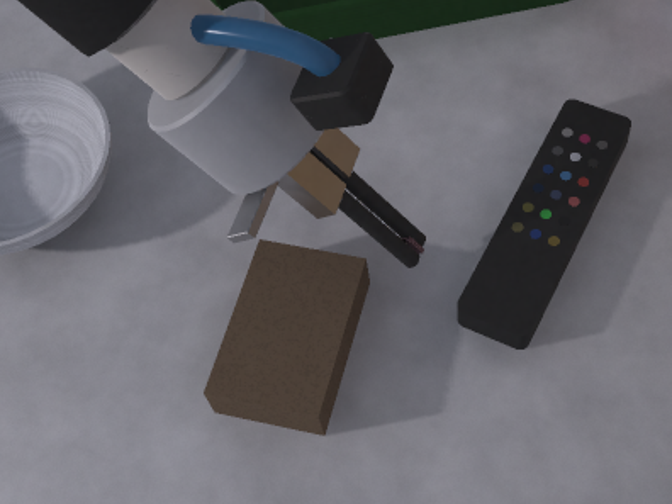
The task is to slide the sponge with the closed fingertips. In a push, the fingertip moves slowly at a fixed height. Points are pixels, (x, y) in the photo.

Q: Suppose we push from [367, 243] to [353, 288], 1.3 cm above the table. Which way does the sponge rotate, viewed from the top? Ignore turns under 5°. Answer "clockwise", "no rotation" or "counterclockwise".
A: clockwise
